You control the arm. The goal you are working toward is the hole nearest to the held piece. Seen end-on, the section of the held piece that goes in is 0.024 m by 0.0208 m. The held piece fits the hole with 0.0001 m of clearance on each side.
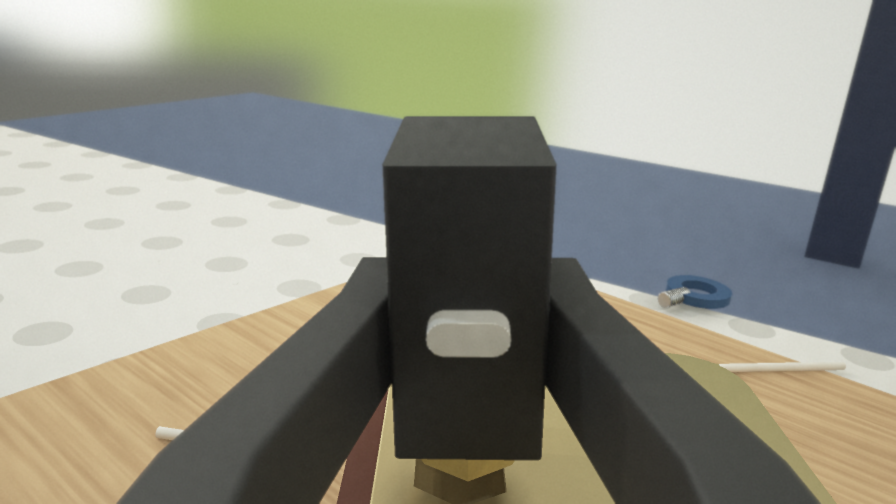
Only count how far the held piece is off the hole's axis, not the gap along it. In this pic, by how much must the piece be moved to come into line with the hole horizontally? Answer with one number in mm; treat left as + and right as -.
+1.4 mm

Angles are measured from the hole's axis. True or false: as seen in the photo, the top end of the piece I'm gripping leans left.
True

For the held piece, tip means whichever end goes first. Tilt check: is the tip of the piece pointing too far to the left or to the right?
right

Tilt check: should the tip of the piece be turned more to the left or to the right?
left

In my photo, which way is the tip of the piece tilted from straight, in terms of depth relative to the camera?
Away from the camera

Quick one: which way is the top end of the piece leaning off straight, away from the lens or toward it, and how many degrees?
Toward the lens, 2°

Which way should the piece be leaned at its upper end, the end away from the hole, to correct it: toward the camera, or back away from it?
Back away from it

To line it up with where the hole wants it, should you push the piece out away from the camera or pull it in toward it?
Pull in
